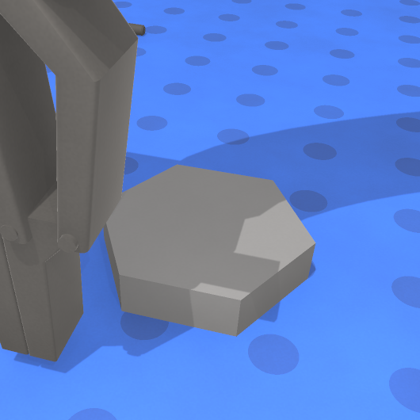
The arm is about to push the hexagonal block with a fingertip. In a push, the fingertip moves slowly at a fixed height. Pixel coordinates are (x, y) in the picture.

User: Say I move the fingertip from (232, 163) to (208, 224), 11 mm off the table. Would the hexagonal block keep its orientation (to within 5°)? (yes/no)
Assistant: yes
